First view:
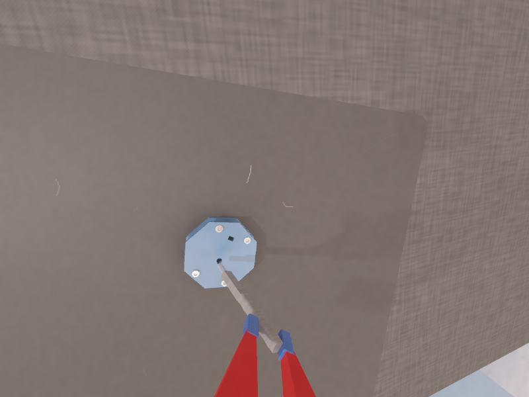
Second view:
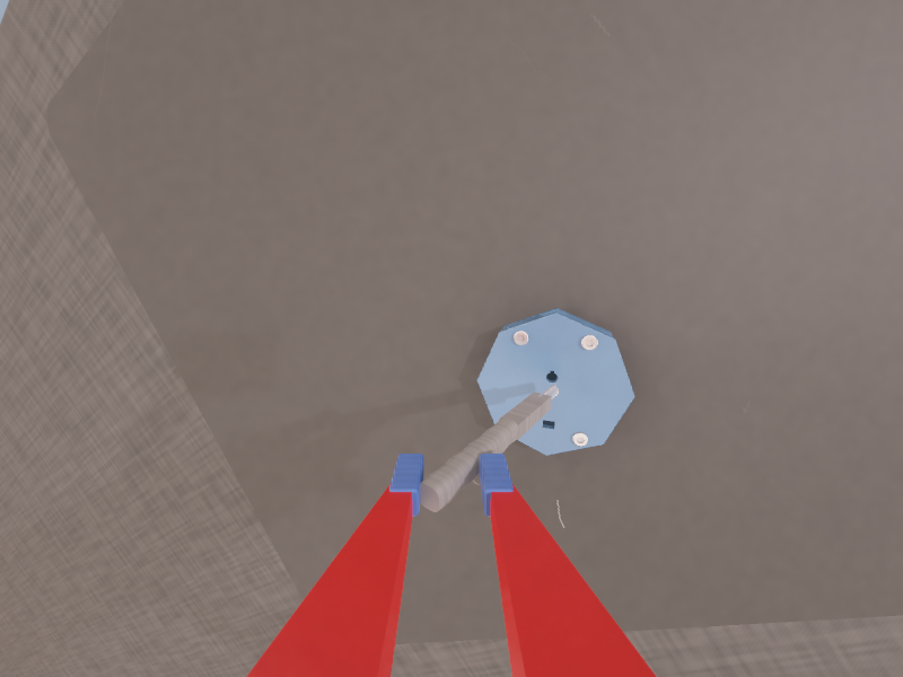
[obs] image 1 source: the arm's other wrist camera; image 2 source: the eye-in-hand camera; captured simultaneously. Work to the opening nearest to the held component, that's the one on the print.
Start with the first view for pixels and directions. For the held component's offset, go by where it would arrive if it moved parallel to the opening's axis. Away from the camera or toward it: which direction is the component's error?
Toward the camera.
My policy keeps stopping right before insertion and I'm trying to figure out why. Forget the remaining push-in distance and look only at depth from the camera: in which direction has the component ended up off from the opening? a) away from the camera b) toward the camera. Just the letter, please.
b
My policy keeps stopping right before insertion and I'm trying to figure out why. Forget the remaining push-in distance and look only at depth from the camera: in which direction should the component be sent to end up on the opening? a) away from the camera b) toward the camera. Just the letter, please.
a
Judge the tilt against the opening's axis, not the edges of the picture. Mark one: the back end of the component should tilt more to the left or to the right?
left
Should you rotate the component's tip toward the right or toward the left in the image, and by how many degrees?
Toward the right, 17°
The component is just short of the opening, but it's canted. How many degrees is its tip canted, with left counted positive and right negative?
+17°
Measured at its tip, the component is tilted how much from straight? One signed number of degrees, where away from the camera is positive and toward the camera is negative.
-11°
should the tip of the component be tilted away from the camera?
yes
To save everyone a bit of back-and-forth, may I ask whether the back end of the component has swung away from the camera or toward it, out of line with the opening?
Away
